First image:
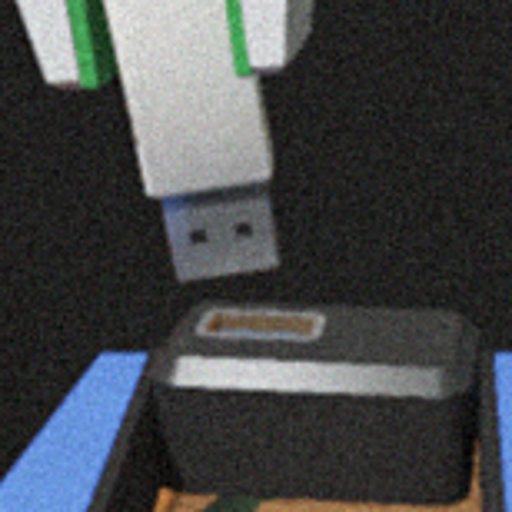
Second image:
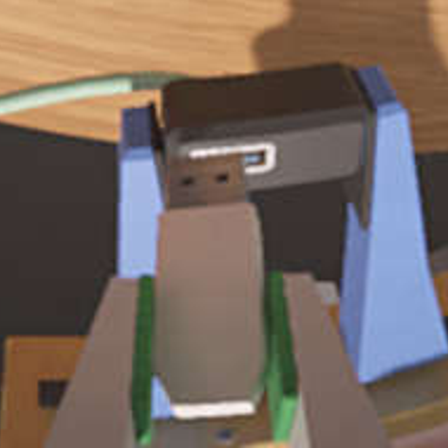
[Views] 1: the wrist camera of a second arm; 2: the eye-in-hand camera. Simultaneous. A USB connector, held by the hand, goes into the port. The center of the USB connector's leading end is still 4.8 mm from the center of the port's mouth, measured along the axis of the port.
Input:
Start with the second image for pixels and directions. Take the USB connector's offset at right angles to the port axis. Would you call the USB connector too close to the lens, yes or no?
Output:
Yes
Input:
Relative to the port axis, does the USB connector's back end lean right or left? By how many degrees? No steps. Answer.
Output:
Left, 7.0°
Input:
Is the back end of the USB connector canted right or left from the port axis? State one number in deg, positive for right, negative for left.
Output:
-7.0
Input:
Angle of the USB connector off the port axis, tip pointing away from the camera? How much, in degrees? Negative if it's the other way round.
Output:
-6.4
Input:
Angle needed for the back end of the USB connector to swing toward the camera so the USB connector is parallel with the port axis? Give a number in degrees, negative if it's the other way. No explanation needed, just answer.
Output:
6.4
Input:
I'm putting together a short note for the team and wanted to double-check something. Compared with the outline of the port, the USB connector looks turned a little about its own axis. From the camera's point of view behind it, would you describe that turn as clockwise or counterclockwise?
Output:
Counterclockwise
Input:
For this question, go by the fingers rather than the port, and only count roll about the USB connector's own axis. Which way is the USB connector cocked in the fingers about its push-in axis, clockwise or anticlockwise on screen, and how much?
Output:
anticlockwise, 10.8°
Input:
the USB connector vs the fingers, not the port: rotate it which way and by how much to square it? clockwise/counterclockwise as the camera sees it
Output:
clockwise, 10.8°
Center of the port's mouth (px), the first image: (261, 324)
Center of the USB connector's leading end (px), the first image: (229, 265)
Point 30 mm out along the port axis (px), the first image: (252, 78)
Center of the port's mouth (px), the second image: (231, 161)
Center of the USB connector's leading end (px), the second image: (207, 160)
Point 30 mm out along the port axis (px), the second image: (264, 292)
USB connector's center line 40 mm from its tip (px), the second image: (212, 376)
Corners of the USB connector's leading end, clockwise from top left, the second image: (167, 157), (242, 148), (246, 163), (173, 171)
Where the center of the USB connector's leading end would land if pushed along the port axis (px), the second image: (203, 142)
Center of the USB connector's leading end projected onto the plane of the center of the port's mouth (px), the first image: (231, 301)
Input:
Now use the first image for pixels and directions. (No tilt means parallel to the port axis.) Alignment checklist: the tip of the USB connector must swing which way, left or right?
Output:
left
